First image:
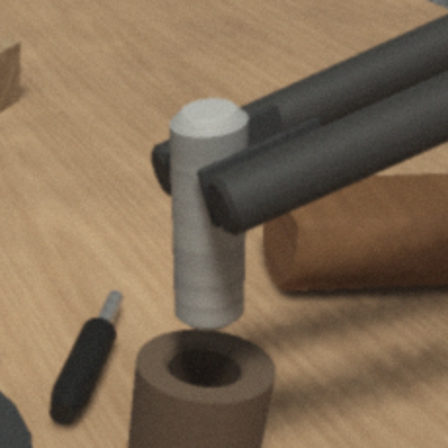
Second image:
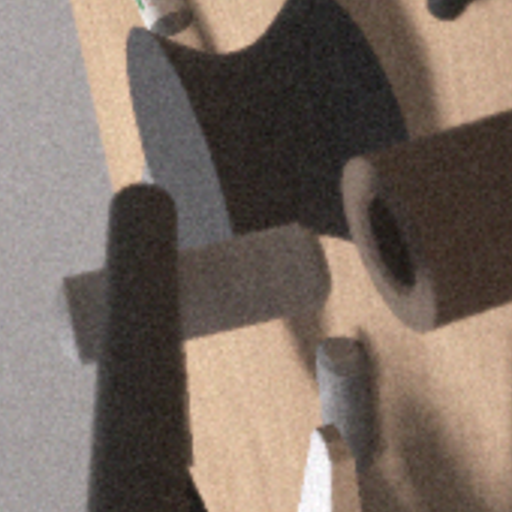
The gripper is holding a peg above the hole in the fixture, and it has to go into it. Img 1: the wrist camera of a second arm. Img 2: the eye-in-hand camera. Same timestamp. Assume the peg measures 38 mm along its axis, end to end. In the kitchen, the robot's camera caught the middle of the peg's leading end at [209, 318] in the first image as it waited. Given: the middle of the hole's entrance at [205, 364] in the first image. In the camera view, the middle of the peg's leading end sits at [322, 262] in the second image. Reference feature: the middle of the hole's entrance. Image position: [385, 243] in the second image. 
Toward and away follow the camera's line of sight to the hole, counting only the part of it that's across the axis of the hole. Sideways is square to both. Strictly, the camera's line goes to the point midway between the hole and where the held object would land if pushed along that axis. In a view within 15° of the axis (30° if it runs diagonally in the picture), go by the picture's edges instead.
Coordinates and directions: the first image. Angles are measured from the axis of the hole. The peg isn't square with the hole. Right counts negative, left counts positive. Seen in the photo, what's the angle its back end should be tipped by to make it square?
-7°

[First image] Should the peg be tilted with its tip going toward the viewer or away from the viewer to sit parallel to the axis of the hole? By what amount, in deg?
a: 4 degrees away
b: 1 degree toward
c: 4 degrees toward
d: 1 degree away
c

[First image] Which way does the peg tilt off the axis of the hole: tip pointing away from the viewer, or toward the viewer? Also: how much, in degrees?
Away, 4 degrees

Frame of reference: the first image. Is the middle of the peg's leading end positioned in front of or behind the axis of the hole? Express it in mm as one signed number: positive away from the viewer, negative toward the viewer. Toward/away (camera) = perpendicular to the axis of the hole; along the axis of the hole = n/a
0

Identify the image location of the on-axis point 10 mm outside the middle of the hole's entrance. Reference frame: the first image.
[212, 315]

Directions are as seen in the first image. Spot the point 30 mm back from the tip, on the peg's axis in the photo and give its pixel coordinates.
[208, 156]

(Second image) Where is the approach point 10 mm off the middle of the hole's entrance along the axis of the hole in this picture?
[320, 265]

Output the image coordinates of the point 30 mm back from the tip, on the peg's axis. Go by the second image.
[112, 311]

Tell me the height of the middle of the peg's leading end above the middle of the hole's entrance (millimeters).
9 mm

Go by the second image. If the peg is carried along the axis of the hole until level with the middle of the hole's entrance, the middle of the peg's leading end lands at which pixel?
[383, 241]

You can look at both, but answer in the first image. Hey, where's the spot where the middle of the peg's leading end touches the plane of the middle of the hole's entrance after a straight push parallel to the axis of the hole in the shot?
[202, 364]
